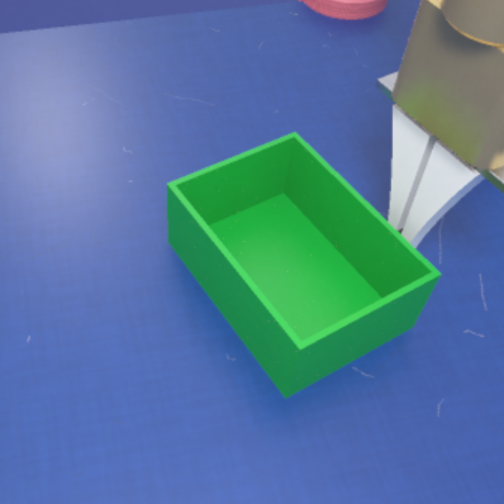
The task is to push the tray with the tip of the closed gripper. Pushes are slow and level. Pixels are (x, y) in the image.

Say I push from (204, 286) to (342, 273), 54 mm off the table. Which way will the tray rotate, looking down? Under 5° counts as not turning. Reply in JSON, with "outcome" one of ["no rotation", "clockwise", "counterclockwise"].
{"outcome": "counterclockwise"}

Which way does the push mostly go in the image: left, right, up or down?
right
